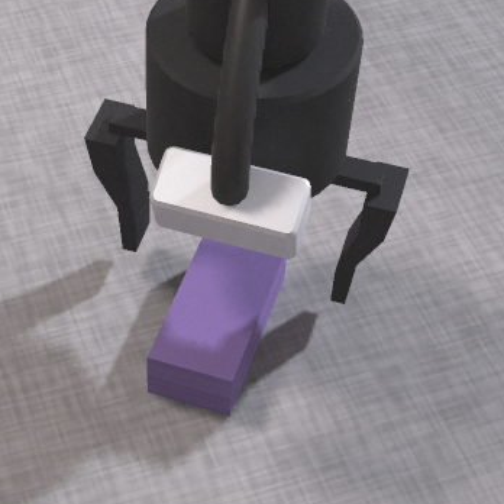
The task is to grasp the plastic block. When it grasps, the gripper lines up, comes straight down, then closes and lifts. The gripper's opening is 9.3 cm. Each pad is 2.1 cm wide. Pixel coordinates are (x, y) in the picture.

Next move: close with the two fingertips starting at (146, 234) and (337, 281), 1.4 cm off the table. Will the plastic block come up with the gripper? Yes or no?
Yes
